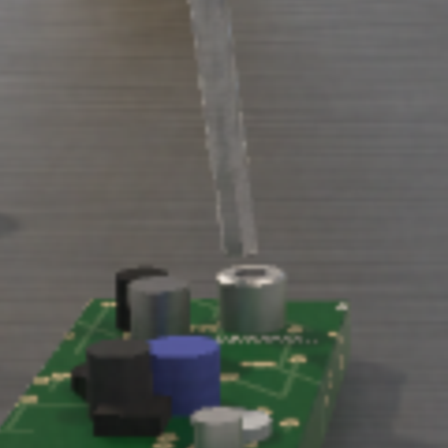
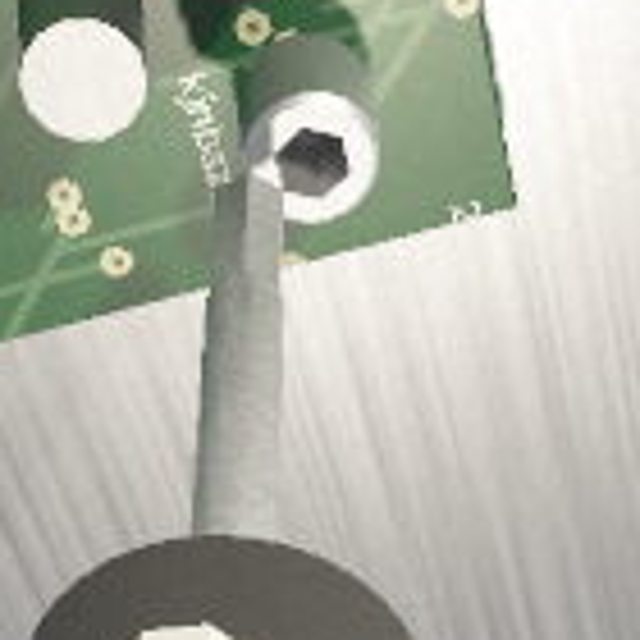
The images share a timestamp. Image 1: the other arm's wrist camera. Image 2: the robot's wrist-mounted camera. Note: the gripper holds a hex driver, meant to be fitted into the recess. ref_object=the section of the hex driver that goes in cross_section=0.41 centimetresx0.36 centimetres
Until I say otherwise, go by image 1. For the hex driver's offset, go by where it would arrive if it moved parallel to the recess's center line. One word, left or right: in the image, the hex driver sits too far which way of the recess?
left
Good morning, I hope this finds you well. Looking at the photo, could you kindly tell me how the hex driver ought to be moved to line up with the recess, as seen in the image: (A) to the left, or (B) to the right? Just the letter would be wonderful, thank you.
B
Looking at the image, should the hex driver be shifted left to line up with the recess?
No
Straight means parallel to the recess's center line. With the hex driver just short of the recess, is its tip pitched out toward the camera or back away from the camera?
Back away from the camera
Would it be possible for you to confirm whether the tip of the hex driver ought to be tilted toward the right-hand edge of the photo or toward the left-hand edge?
It ought to be tilted toward the left-hand edge.
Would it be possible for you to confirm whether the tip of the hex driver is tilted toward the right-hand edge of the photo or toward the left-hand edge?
It is tilted toward the right-hand edge.
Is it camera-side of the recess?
Yes.
